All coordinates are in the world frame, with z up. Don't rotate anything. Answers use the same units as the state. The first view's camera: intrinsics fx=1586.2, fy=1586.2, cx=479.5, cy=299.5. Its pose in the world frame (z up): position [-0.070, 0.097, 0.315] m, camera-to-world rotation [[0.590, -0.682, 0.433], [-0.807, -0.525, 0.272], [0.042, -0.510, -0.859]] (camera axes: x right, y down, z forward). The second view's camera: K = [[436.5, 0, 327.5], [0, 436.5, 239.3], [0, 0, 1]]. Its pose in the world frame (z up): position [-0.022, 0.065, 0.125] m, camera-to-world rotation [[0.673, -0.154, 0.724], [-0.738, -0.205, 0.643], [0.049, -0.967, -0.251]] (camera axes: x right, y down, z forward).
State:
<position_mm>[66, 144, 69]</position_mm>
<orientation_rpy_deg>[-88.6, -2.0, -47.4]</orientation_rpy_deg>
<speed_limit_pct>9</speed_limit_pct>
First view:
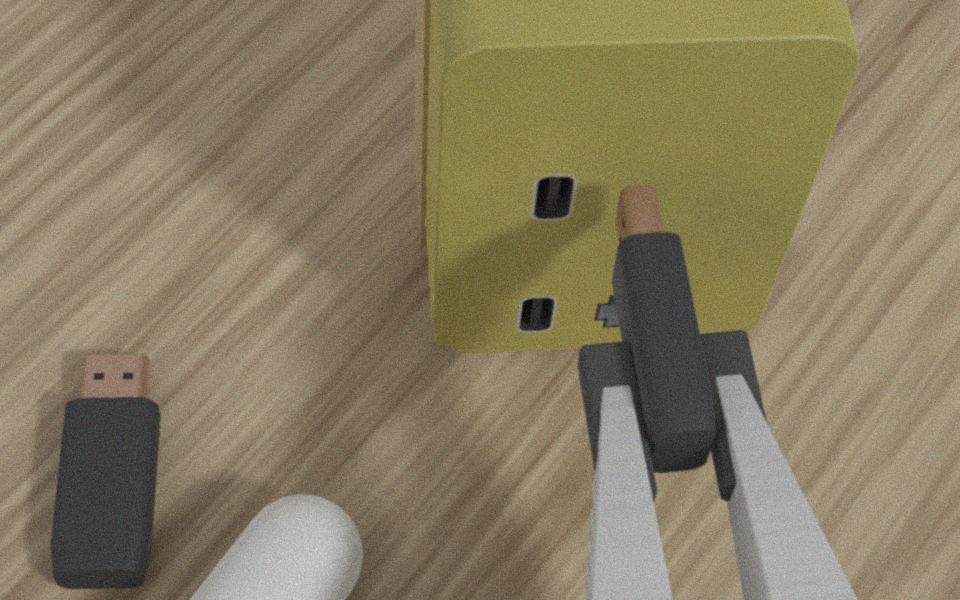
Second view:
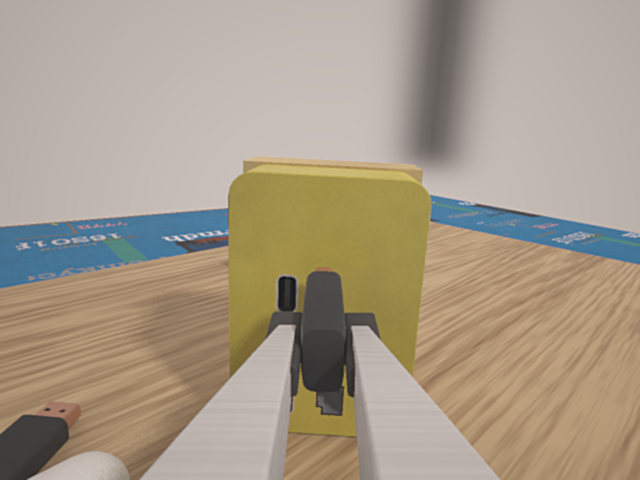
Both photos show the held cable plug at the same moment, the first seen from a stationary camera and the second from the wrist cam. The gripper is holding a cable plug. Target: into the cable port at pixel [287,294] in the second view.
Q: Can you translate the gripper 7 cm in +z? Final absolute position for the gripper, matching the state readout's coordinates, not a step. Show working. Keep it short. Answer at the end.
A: Now at [66, 144, 69]
Move by [0, 0, 70]
x: 66 + 0 = 66
y: 144 + 0 = 144
z: 69 + 70 = 139
Answer: [66, 144, 139]
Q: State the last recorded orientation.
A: [-88.6, -2.0, -47.4]
